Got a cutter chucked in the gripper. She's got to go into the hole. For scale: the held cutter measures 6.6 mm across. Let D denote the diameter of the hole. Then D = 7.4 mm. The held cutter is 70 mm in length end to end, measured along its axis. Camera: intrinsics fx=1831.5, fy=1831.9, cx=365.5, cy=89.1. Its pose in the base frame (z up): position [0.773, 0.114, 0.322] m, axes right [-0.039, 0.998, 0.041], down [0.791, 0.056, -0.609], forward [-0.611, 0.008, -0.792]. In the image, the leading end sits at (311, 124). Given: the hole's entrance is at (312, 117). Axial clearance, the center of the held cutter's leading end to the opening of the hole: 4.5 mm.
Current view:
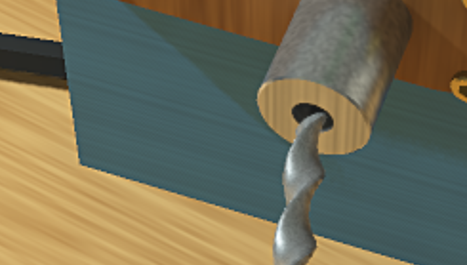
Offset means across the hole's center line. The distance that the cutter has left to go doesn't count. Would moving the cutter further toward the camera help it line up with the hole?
No
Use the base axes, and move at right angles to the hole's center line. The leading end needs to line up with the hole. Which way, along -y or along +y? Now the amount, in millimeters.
1.1 mm -y
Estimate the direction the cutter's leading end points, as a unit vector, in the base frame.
[-0.97, 0.03, -0.25]
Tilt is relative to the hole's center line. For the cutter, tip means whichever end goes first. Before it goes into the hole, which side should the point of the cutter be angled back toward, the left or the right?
It should be angled back toward the right.
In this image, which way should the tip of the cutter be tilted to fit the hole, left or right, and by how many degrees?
Right, 10 degrees
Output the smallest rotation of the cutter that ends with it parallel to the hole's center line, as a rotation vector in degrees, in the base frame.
[4, 14, -14]
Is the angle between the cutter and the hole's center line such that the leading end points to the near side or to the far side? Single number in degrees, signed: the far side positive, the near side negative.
17
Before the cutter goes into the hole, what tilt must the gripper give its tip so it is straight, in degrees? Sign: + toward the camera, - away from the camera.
+17°
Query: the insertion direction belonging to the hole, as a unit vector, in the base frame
[-0.96, 0.27, 0.00]
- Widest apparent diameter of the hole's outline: 45 px
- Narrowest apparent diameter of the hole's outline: 25 px
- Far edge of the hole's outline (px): (307, 129)
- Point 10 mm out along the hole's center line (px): (292, 164)
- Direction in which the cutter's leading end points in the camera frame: [0.06, -0.61, 0.79]
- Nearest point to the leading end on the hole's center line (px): (303, 138)
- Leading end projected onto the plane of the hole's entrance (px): (320, 103)
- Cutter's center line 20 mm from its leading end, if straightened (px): (268, 221)
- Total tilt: 20°
